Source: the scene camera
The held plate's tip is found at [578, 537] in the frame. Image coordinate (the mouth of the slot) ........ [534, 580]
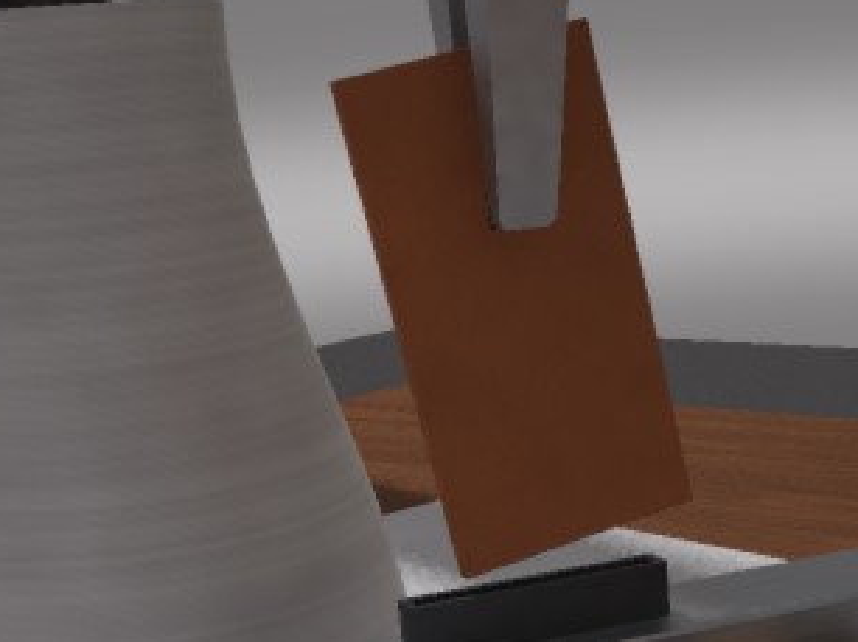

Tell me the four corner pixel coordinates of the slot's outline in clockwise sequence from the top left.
[409, 600], [646, 556], [655, 560], [416, 605]

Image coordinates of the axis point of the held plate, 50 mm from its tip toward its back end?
[503, 227]

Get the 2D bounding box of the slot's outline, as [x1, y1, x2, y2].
[409, 556, 655, 605]

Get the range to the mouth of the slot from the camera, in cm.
29.0 cm

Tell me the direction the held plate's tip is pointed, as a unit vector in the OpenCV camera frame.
[0.23, 0.92, 0.32]

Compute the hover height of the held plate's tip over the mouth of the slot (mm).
6 mm

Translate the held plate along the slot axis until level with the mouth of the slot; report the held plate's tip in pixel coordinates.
[581, 571]

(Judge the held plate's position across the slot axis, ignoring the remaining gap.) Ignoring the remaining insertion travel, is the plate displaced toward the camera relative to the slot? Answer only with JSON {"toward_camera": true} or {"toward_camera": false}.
{"toward_camera": false}

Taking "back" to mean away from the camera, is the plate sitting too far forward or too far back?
too far back

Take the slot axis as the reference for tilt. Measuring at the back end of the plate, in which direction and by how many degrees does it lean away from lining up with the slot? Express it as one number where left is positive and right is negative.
+9°
